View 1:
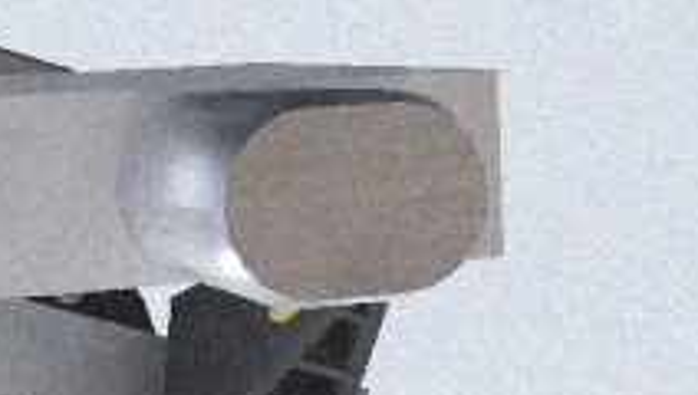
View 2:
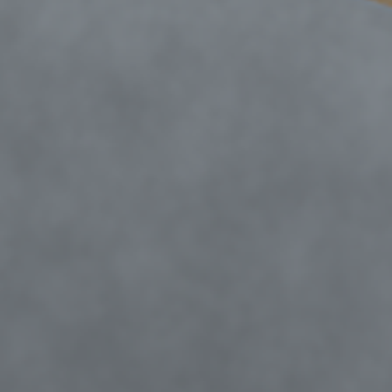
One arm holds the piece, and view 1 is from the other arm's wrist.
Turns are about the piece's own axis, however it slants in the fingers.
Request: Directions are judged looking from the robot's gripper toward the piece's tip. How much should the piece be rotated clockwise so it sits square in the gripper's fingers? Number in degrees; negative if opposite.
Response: -19
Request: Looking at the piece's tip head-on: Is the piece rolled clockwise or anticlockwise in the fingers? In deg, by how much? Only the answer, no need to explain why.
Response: 19° anticlockwise
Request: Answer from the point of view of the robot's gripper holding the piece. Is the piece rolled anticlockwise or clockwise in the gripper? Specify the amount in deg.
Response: 19° clockwise
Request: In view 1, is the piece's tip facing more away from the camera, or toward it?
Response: Toward
